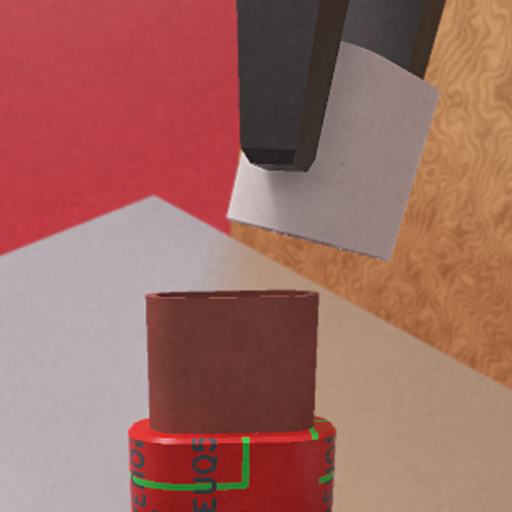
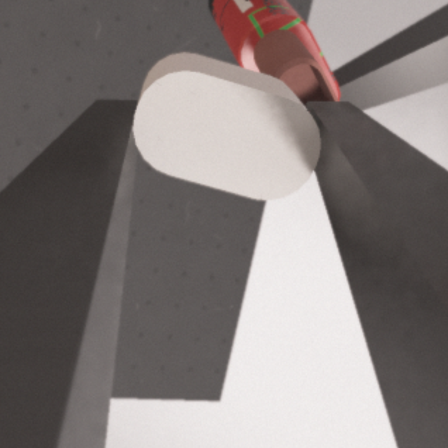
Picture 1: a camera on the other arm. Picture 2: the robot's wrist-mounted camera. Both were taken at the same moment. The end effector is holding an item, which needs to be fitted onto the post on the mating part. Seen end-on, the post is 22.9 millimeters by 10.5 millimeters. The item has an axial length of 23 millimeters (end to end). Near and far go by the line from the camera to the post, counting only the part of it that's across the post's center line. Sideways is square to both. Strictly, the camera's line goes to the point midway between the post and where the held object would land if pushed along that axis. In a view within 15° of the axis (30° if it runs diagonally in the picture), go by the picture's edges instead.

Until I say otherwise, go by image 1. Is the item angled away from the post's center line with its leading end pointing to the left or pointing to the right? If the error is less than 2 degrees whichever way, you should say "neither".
left

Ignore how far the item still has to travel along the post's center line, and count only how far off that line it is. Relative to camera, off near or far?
Far

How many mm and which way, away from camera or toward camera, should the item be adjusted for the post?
16.4 mm toward the camera.

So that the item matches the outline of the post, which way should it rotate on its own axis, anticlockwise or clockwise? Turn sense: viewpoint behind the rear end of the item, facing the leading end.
clockwise

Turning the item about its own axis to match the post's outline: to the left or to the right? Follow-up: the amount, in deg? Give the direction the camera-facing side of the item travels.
44 degrees left

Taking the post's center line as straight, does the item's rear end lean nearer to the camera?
no

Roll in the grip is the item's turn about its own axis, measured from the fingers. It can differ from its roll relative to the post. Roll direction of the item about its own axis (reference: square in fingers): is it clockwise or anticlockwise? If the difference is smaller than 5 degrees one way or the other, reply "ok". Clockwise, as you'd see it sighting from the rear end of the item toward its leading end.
clockwise
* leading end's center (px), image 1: [310, 241]
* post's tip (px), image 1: [232, 293]
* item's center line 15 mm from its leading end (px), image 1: [340, 129]
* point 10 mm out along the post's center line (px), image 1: [232, 212]
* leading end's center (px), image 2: [220, 108]
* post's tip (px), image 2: [312, 110]
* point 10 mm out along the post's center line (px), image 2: [327, 131]
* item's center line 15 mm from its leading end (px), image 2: [224, 125]
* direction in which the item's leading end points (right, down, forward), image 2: [-0.03, -0.23, 0.97]
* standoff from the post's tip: 5.9 mm
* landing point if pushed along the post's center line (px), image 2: [215, 96]
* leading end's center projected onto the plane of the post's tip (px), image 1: [309, 283]

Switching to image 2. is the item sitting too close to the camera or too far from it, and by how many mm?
too close to the camera, 12.6 mm

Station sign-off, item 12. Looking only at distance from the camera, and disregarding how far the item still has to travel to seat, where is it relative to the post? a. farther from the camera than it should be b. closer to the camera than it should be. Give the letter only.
b

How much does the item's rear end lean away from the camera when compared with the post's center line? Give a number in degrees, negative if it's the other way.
-14

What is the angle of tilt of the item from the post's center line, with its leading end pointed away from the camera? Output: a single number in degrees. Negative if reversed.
+14
